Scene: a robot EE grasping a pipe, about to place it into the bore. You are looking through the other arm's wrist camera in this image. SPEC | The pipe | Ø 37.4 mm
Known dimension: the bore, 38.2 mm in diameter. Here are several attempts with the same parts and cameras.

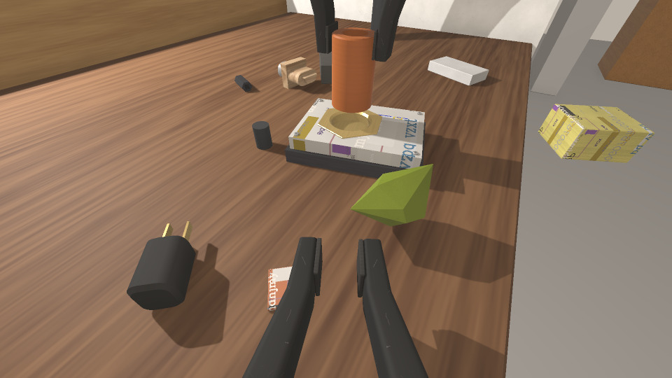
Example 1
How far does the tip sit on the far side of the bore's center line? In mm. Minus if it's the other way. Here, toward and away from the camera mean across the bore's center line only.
0.0
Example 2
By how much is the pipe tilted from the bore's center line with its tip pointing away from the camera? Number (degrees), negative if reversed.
0.0
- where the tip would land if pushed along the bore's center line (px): (350, 120)

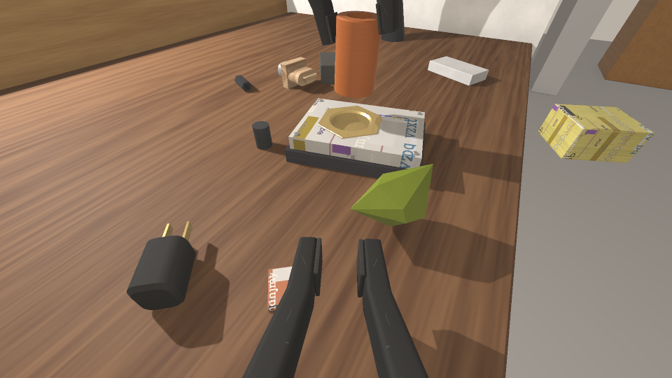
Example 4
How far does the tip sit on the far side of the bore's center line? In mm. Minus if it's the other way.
8.0
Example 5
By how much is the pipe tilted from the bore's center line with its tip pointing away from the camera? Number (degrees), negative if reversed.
0.7
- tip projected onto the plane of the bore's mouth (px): (352, 116)

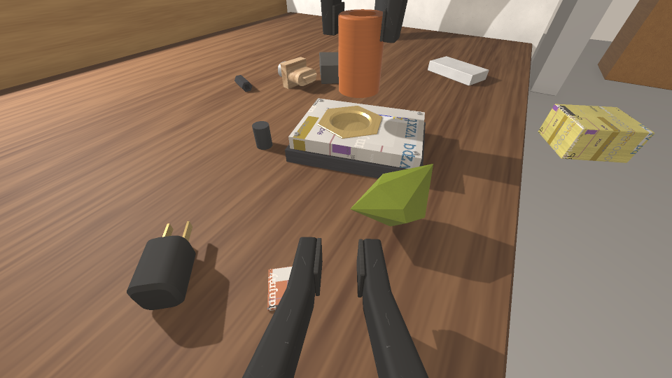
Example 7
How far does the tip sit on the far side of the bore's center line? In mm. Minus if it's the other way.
3.3
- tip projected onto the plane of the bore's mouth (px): (356, 118)

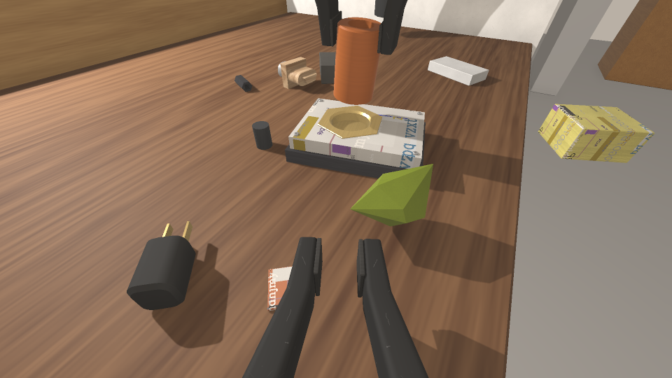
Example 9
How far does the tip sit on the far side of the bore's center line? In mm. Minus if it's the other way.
6.5
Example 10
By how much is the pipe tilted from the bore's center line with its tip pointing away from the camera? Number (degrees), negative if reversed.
4.1
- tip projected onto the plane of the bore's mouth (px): (351, 116)

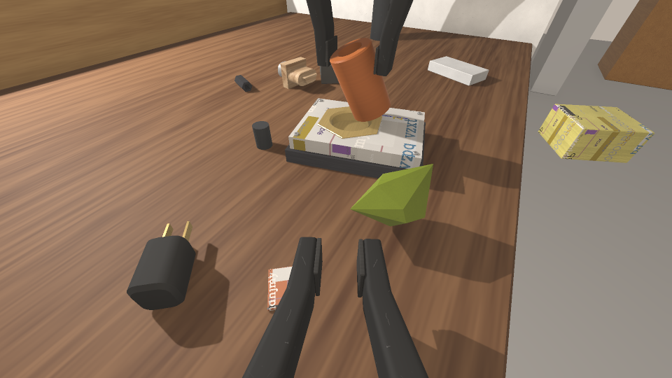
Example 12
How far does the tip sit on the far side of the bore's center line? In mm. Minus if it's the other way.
4.6
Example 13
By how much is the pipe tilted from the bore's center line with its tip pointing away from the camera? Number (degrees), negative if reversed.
5.4
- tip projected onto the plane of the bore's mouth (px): (370, 119)

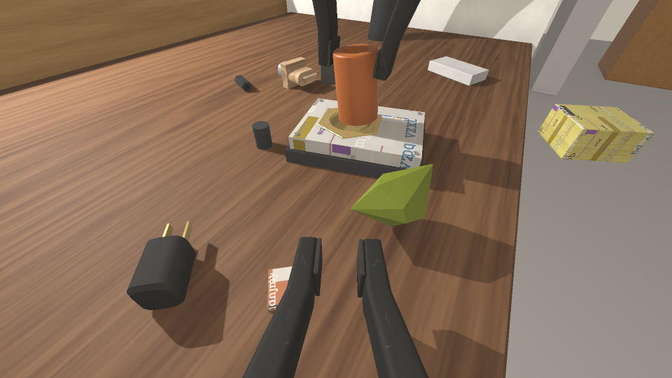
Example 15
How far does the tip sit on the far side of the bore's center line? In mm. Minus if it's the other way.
-2.6
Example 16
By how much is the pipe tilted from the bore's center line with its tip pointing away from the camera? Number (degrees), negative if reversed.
-1.0
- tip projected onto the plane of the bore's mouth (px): (357, 121)

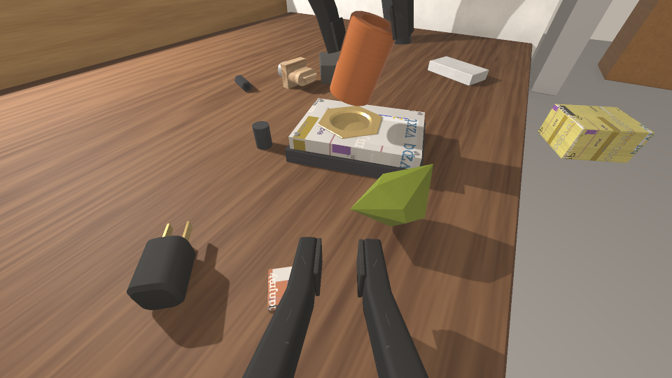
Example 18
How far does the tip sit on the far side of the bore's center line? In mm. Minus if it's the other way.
-7.7
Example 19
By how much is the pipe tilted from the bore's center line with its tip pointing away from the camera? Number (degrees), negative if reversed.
4.8
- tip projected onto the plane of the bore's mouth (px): (348, 123)

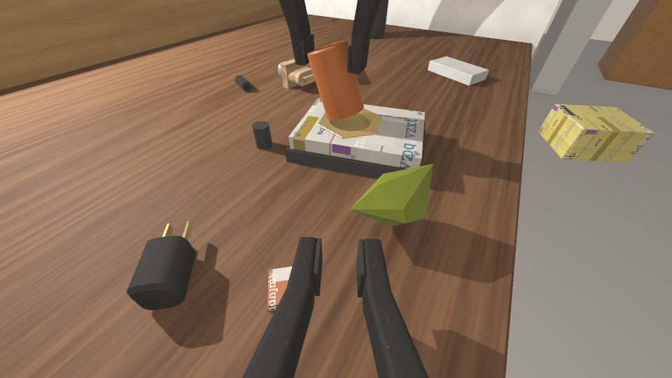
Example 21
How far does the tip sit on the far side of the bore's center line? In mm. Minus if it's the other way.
2.1
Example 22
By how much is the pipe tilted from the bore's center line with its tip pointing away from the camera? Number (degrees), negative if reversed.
-10.0
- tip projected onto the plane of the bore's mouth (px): (345, 118)
